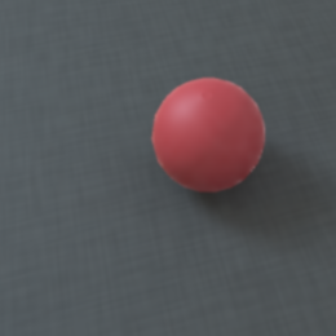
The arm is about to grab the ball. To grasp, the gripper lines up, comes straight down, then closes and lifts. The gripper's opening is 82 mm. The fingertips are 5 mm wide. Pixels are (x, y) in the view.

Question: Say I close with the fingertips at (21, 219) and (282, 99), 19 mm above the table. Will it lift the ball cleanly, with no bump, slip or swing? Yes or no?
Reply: Yes
